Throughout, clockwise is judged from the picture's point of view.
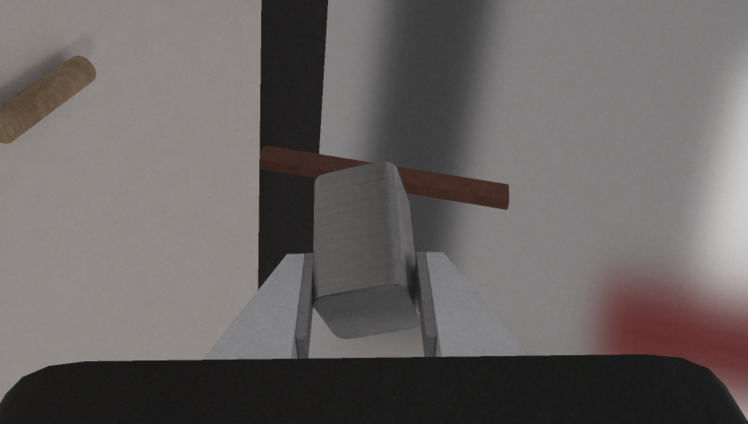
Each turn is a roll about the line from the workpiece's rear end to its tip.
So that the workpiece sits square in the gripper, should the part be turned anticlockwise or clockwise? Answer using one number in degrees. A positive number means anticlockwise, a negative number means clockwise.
-15.7

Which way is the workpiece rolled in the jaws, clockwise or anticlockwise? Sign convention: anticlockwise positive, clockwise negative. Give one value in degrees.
+15.7

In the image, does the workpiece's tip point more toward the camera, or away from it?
Away
